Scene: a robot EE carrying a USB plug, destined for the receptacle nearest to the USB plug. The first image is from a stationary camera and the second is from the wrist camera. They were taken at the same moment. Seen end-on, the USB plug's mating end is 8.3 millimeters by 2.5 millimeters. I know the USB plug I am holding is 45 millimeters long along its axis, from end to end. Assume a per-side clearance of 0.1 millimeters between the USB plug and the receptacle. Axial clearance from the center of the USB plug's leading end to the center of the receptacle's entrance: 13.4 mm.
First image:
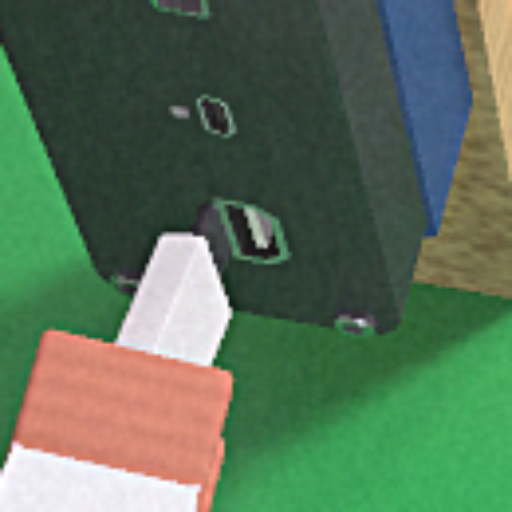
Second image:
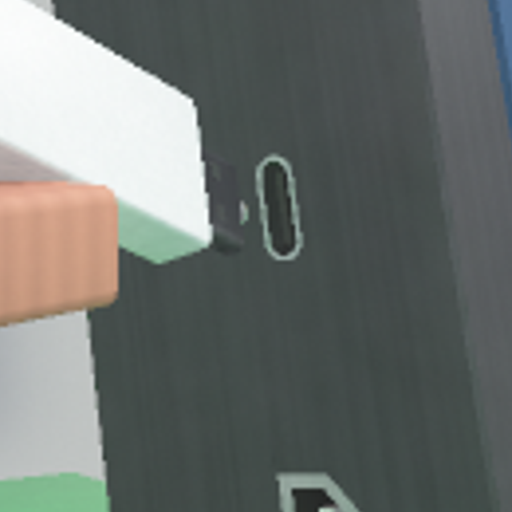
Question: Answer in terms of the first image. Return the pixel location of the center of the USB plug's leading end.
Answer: (215, 227)
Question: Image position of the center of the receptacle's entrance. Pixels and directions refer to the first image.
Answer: (216, 116)
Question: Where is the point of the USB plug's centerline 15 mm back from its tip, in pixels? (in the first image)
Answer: (175, 325)
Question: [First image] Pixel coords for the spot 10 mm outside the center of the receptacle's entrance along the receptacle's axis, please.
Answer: (192, 193)
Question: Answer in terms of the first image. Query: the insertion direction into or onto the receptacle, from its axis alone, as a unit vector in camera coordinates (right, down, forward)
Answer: [0.17, -0.88, 0.45]
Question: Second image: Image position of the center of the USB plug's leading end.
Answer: (229, 209)
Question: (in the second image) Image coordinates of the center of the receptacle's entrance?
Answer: (278, 208)
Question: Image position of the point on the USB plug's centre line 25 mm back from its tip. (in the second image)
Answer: (28, 101)
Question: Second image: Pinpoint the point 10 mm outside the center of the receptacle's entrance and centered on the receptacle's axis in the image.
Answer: (216, 208)
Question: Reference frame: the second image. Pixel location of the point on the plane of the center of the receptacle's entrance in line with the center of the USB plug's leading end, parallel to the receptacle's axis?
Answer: (314, 208)
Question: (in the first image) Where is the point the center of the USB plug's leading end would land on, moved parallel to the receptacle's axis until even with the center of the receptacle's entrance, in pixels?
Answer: (246, 123)
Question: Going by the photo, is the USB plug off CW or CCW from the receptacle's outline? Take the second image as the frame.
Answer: It's off 11° CCW.
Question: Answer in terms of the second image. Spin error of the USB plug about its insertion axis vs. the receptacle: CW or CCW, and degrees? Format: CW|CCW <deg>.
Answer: CCW 11
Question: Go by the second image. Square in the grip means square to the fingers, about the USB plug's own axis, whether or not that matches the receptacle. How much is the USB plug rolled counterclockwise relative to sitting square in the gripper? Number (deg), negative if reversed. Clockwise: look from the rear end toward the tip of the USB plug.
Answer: 24
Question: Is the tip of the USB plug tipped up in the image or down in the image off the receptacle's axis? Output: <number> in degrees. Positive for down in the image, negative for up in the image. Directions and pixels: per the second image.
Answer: 18
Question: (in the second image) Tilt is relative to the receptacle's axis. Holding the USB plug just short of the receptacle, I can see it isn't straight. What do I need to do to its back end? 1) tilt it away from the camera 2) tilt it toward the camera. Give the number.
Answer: 2
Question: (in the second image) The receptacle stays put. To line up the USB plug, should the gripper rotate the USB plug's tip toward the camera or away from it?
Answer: Rotate the tip 2° away from the camera.
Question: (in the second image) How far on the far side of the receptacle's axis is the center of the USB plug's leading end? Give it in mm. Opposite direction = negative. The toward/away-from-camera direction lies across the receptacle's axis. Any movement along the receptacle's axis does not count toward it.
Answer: -4
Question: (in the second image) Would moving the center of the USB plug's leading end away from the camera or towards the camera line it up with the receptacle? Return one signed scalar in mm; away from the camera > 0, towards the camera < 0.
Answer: 4
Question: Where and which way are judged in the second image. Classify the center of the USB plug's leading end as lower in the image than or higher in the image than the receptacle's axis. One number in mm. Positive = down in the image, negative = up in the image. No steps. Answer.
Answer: 0
